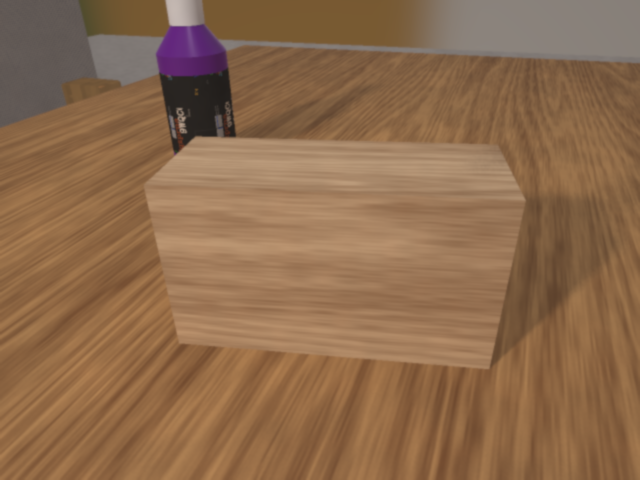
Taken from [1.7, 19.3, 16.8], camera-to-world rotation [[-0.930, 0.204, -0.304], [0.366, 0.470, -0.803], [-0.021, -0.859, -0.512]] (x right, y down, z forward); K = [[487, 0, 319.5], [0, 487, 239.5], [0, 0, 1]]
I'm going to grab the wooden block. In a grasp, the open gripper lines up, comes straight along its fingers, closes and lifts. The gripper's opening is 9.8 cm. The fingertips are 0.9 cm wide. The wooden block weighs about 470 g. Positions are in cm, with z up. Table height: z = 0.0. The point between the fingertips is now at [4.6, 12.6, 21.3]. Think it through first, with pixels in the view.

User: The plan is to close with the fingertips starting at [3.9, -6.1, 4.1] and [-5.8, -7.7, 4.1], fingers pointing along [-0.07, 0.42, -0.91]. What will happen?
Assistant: Open fingertips: [115, 228] and [277, 186]
Their height above the table: 4.1 cm
Way in: clear.
Between the pads: nothing. They close 0.9 cm to the side of it.
Answer: The fingers miss it, and close on air.
